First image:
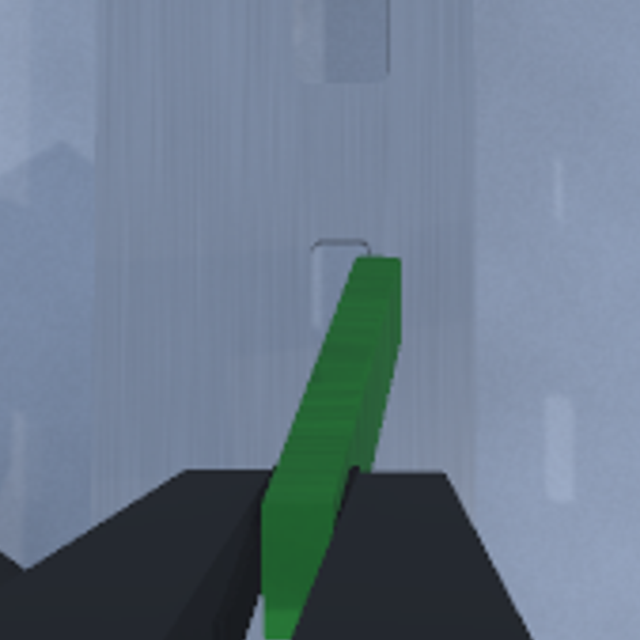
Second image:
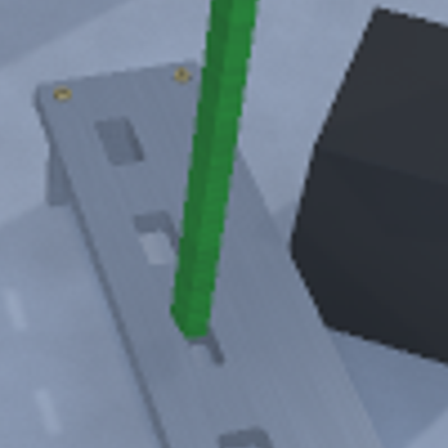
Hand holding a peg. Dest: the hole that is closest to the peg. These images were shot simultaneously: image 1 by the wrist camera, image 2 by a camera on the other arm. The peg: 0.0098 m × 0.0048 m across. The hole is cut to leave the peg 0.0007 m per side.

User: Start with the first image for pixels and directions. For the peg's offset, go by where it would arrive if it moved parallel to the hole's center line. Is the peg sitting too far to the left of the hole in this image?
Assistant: No

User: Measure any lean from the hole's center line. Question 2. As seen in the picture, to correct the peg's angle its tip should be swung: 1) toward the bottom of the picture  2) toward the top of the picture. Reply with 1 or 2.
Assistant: 1

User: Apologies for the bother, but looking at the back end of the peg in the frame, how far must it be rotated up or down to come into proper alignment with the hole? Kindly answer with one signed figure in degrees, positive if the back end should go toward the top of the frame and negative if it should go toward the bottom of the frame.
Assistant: +16°

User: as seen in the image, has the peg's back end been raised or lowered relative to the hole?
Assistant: it's been lowered.

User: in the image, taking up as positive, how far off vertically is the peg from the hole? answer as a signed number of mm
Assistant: -1.5 mm

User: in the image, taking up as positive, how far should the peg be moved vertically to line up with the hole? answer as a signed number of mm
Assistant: +1.5 mm

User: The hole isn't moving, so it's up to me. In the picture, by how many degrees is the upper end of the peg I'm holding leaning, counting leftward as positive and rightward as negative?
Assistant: 5°

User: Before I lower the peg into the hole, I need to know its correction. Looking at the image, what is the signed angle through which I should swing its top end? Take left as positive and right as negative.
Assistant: -5°

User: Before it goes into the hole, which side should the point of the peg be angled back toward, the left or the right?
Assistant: It should be angled back toward the left.
